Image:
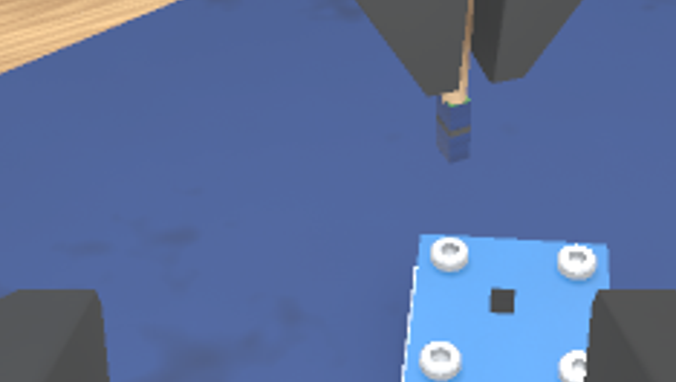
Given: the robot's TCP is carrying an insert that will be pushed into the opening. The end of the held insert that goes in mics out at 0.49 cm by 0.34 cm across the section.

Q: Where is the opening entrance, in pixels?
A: [502, 301]
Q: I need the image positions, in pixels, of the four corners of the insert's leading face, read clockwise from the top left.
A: [436, 146], [455, 140], [469, 158], [449, 165]
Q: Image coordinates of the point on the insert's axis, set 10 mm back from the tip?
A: [453, 102]
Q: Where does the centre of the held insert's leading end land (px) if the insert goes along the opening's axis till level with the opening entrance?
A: [450, 281]
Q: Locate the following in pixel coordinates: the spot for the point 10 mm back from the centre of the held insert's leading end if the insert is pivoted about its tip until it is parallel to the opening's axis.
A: [453, 102]
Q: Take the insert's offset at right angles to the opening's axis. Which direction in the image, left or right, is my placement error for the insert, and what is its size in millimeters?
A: Left, 9 mm
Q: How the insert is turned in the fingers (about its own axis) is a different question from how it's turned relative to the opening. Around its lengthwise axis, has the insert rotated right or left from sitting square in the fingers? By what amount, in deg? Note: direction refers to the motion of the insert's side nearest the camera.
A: Hard to tell from this view: somewhere between 20° left and 11° right. A closer look or another angle would help.
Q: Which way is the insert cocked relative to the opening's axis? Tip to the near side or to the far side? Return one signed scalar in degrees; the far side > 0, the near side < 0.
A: 0
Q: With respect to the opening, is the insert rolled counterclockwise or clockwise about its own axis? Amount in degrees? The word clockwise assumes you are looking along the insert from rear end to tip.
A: Hard to tell from this view: probably between 5° counterclockwise and 36° counterclockwise. I'd look again from closer, or from another side.
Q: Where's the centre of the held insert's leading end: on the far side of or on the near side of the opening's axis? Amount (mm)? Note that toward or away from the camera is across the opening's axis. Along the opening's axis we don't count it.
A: Far side, 4 mm
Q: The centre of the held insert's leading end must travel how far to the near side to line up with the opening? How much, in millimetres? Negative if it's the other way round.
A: 4
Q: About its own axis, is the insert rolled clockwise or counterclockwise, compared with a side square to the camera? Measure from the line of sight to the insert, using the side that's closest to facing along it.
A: Counterclockwise
